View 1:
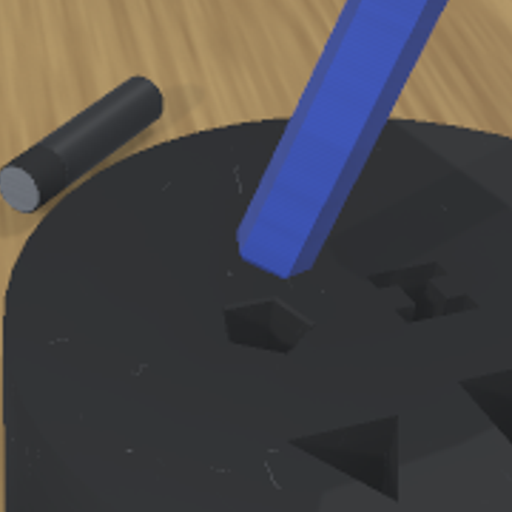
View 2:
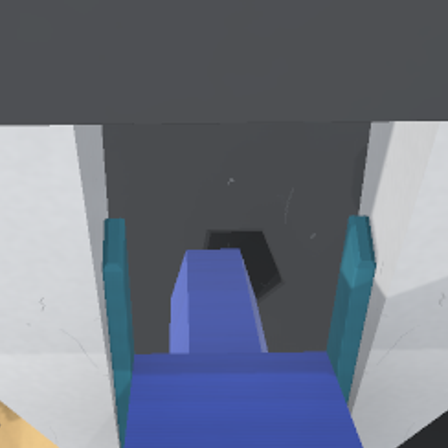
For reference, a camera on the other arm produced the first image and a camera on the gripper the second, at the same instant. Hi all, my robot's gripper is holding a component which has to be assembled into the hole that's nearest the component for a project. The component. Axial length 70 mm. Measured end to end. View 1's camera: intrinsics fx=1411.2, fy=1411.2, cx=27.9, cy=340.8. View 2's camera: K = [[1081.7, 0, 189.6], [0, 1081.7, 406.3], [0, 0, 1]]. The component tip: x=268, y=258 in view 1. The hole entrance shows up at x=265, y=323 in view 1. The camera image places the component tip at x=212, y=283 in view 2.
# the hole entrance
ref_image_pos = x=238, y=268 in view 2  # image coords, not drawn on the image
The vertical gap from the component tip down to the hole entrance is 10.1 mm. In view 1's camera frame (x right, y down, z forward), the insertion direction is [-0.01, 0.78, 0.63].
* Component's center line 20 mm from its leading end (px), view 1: x=335, y=124
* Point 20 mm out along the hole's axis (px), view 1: x=283, y=199
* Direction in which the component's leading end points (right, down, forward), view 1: [-0.33, 0.80, 0.50]
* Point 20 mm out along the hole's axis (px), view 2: x=190, y=317
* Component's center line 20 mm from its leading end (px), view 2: x=218, y=332
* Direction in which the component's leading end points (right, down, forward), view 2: [-0.01, -0.38, 0.93]
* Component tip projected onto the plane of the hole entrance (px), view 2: x=235, y=260
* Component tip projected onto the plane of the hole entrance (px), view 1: x=260, y=319

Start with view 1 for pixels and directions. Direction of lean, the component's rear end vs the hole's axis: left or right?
Right

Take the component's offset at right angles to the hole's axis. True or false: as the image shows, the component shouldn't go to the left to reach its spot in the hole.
True

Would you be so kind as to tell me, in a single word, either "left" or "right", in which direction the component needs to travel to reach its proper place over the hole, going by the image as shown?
right

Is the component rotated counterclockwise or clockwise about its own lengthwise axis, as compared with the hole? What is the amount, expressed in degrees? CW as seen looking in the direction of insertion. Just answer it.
6 degrees clockwise

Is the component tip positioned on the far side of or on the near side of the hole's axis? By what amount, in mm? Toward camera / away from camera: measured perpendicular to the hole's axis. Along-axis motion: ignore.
0.8 mm to the far side

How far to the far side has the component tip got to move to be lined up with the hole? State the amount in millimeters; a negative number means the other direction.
-0.8

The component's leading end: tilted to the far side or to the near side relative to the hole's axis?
Near side

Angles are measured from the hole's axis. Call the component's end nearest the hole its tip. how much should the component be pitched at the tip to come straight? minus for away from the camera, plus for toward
-11°
